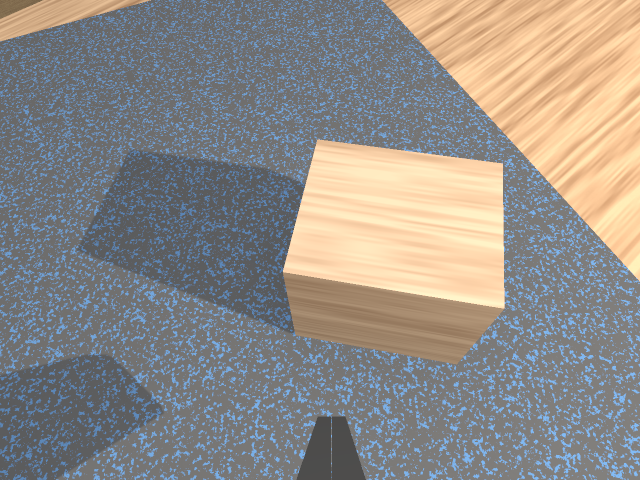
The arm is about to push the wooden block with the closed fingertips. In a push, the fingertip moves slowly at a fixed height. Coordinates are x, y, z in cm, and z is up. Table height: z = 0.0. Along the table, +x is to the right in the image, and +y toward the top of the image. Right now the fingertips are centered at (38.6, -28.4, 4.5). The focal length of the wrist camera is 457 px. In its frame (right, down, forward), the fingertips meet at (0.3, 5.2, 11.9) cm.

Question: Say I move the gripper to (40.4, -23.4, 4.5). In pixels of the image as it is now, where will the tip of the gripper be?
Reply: (386, 267)

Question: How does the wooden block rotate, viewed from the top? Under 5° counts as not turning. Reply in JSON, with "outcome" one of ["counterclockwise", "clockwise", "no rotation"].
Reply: {"outcome": "no rotation"}
